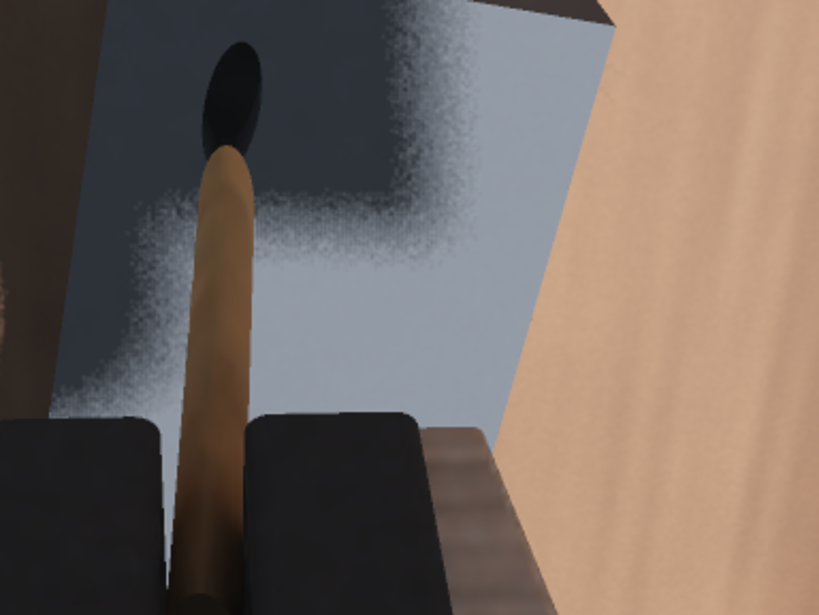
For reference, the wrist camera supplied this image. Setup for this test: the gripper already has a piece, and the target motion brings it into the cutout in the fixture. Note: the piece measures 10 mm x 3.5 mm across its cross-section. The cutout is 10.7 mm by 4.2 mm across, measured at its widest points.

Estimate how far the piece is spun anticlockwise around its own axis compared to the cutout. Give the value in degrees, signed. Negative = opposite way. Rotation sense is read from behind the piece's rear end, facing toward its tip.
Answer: 9

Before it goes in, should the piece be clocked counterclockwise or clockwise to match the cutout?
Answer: clockwise

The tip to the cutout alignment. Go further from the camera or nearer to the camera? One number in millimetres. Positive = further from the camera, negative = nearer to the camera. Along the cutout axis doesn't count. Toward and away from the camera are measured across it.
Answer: 0

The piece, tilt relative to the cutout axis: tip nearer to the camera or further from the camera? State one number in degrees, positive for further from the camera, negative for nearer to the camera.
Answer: -13

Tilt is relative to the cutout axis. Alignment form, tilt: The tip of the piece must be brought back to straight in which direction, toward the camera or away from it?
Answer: The tip must be brought back 13° away from the camera.

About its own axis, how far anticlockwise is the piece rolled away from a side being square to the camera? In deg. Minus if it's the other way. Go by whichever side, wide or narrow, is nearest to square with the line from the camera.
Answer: 3

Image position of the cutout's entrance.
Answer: [231, 108]

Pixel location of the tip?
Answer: [226, 210]

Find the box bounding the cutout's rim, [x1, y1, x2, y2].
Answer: [201, 42, 262, 173]

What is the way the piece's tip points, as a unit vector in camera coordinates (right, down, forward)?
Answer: [0.04, -0.59, 0.81]

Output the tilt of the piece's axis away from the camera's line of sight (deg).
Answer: 37

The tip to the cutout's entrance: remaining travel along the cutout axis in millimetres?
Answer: 19 mm

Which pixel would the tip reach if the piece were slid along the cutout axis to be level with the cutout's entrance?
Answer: [233, 108]
